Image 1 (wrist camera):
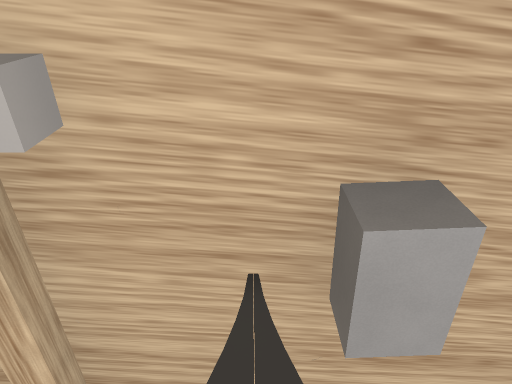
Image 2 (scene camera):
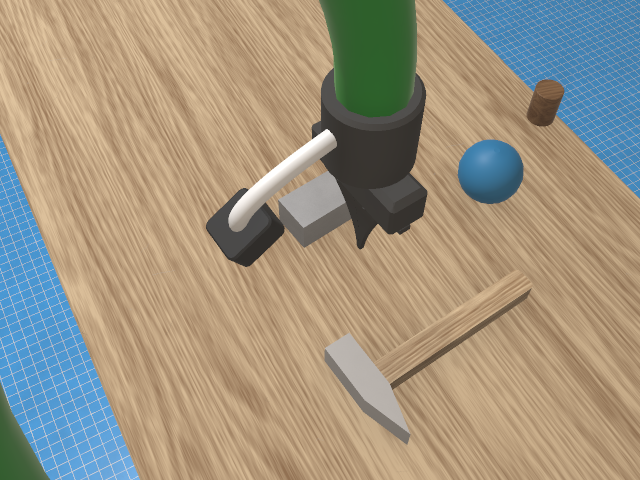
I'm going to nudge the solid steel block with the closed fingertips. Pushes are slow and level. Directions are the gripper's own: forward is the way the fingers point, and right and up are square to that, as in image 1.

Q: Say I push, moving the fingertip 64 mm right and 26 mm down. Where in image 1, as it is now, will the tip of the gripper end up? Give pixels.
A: (396, 318)

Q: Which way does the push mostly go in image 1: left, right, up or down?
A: right

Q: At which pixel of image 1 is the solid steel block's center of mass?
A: (391, 270)

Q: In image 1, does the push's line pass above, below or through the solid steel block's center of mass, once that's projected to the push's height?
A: Below it

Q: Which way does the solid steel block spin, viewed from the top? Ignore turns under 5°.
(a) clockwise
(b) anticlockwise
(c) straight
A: b
